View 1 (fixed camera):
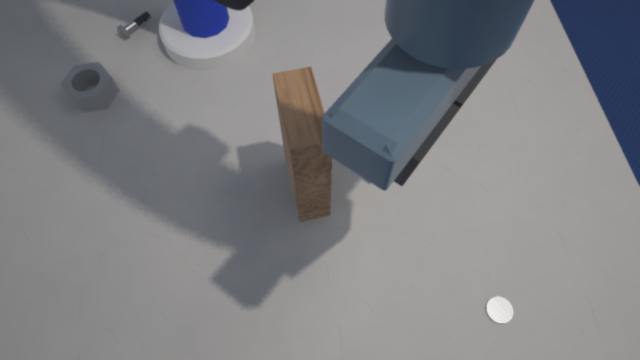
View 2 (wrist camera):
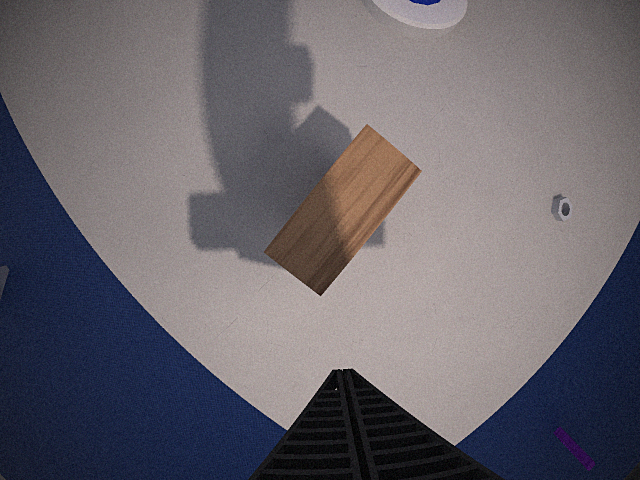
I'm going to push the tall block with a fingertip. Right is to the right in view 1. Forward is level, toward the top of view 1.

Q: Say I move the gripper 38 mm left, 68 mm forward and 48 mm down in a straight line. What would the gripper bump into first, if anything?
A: The tall block
